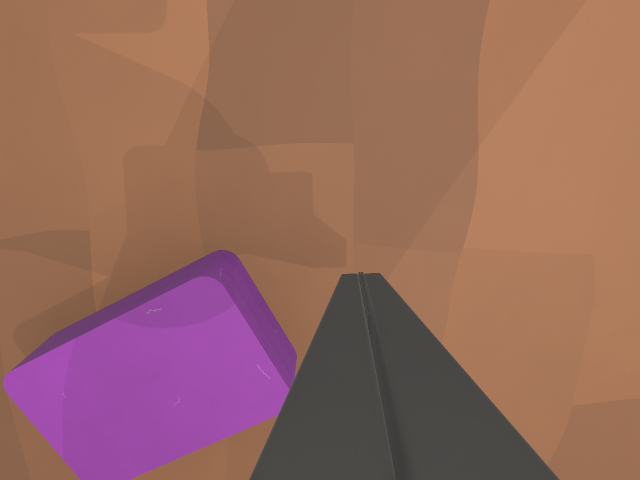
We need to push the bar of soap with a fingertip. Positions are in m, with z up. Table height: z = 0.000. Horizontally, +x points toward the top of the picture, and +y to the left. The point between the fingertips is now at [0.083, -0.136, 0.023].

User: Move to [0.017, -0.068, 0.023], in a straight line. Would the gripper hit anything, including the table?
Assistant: Yes.

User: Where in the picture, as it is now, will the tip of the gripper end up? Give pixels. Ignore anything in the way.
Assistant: [180, 441]

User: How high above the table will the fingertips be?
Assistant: 0.023 m

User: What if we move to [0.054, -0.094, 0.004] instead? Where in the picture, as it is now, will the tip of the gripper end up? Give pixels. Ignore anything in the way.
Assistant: [249, 333]

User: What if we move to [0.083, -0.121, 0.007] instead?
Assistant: [316, 270]

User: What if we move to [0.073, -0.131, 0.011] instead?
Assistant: [344, 297]
